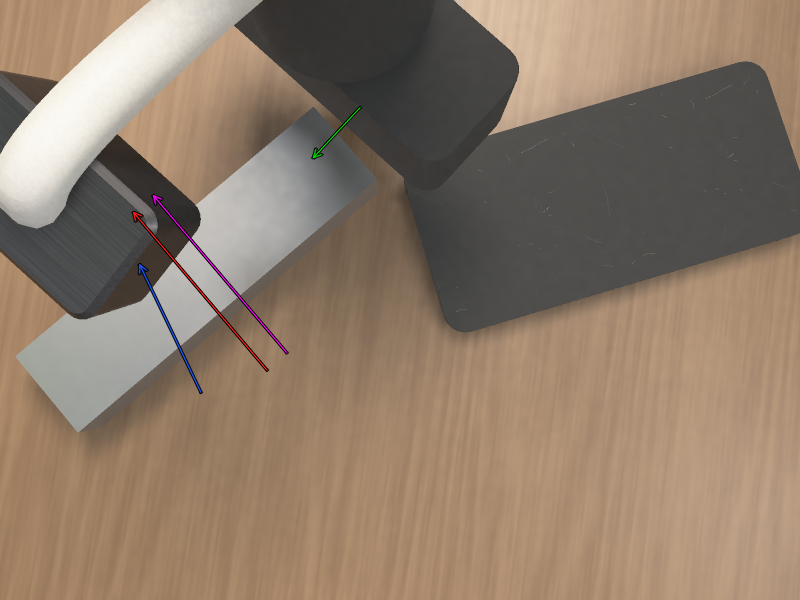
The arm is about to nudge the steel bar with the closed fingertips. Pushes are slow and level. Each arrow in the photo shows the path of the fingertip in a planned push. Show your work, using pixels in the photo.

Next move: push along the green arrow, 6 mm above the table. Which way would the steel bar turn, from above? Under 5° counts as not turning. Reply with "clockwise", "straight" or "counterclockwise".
Center of mass: [205, 270]
Path: [360, 107] to [313, 157]
Looking along the push, its line passes 1 mm right of the center of mass.
That leaves almost no lever to turn it.
Answer: straight
